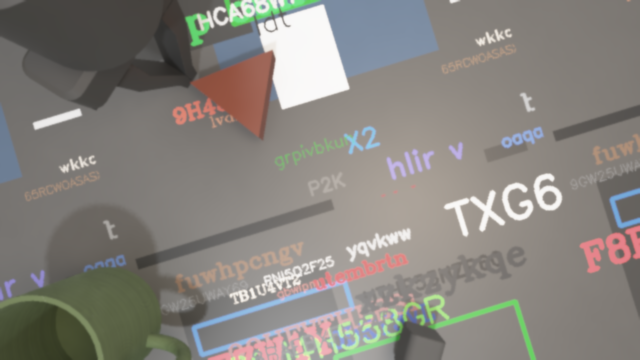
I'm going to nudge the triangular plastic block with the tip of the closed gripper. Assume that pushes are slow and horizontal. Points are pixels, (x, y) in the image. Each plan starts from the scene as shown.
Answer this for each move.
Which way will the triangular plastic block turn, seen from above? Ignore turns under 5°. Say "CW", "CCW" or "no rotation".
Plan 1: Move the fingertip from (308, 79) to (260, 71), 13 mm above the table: CCW
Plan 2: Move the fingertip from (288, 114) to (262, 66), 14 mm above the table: CCW
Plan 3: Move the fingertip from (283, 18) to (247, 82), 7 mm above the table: CW
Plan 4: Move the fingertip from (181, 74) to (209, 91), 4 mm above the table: CCW
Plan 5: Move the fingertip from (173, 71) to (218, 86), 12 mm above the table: CCW
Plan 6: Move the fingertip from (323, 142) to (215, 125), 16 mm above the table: CW
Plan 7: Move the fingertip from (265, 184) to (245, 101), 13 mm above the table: CCW
